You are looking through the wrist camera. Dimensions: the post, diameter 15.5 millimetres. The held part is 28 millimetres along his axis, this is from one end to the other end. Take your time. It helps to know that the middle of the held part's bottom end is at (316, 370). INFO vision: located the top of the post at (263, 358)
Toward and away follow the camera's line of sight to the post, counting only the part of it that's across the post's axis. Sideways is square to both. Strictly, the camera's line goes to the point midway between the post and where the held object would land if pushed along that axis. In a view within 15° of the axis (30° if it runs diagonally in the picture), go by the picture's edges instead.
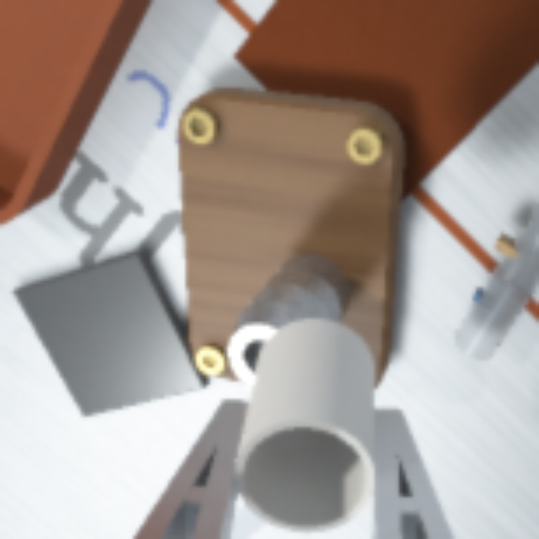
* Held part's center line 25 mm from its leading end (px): (306, 465)
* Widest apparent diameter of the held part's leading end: 117 px
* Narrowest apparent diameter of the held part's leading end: 101 px
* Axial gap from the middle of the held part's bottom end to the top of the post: 11.3 mm
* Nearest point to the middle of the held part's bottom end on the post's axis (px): (239, 390)
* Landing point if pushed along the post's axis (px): (335, 338)
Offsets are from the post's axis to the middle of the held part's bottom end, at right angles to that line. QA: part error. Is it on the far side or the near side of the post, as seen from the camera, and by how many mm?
Near side, 11.3 mm
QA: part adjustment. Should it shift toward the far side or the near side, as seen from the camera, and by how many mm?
Far side, 11.3 mm
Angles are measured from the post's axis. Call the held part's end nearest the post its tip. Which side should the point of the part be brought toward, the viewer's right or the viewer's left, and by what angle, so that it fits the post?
The viewer's right, 12°
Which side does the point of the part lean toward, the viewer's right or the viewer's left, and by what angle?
The viewer's left, 12°
